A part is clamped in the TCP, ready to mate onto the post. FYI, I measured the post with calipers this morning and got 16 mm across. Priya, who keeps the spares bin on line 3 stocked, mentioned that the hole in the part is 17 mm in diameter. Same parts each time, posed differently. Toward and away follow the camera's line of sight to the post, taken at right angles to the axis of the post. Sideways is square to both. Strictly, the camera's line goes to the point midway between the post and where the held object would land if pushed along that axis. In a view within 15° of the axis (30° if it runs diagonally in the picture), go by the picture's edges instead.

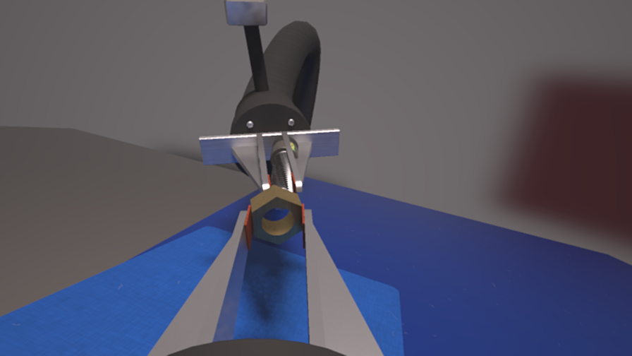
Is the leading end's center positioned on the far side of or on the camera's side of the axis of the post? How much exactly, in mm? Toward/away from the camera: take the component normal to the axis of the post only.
Camera's side, 0.5 mm
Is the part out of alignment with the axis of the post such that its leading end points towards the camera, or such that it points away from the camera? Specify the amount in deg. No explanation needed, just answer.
Away, 2°
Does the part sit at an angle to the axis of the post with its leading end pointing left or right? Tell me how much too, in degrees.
Left, 10°
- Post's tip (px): [280, 199]

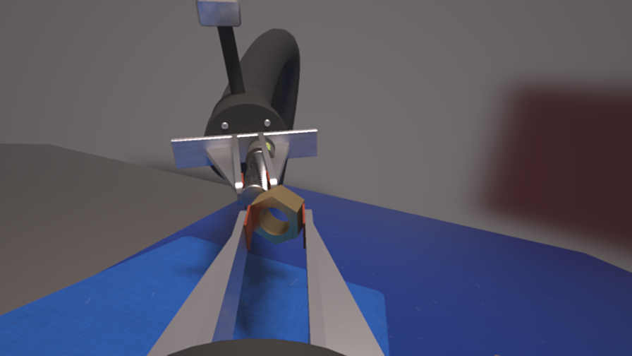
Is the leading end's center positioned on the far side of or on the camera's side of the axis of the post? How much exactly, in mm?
Far side, 2.2 mm
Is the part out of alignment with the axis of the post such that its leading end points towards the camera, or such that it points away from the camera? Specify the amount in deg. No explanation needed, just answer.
Towards, 4°
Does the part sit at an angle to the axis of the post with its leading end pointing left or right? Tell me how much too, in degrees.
Right, 20°
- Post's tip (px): [254, 197]

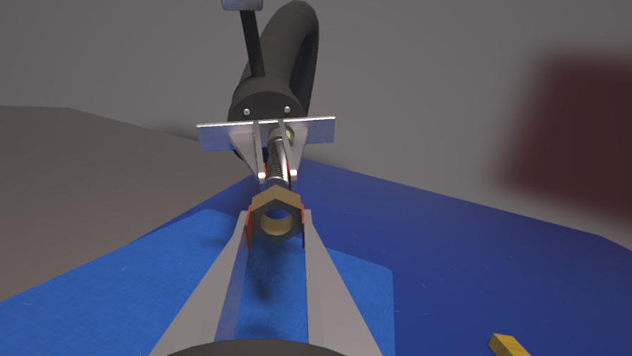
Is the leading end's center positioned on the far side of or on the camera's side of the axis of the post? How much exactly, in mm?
Camera's side, 0.2 mm
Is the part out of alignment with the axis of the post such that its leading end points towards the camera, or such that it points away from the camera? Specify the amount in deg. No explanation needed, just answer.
Away, 1°
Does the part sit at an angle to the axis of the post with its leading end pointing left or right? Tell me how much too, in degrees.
Left, 2°
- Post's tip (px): [276, 188]

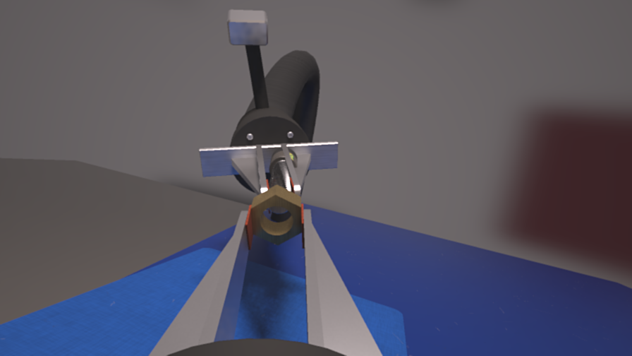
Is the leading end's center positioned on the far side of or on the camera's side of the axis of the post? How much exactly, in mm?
Camera's side, 0.1 mm
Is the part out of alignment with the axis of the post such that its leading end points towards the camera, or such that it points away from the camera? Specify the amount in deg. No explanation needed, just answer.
Towards, 1°
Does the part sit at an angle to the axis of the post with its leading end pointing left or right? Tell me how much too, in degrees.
Left, 1°
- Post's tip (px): [278, 202]

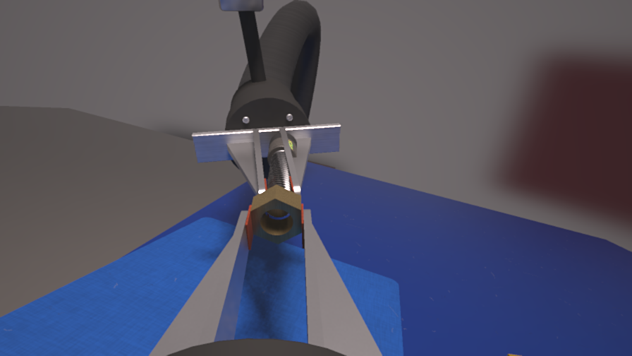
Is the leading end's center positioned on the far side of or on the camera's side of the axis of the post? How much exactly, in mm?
0.0 mm
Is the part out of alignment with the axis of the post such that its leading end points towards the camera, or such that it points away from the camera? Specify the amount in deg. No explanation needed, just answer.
0°
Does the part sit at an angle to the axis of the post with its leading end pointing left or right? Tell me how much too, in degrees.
0°
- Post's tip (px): [278, 207]

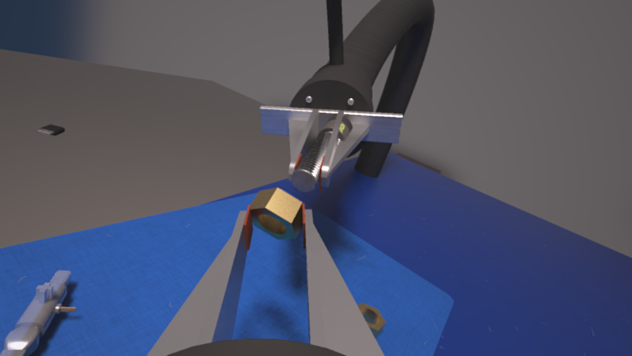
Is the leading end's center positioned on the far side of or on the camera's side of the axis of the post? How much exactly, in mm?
Far side, 6.3 mm
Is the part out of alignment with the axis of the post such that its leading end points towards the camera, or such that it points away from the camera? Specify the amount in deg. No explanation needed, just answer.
Towards, 17°
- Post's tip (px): [303, 181]
